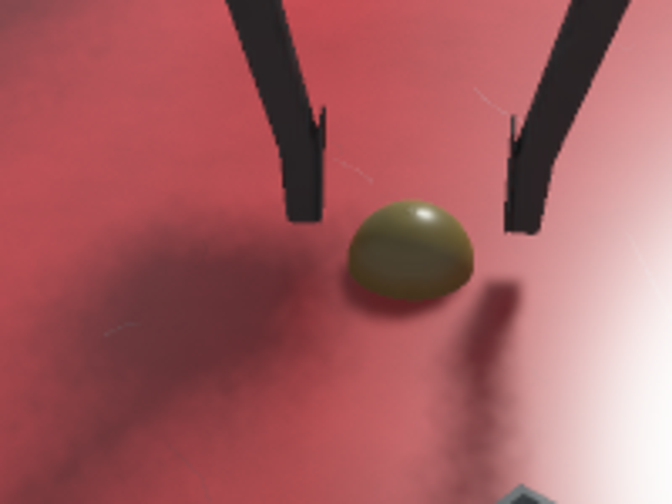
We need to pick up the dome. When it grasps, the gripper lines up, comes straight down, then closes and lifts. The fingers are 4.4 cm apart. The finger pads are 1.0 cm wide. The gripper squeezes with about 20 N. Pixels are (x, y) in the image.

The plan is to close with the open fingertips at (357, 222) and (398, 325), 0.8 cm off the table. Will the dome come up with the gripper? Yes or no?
No
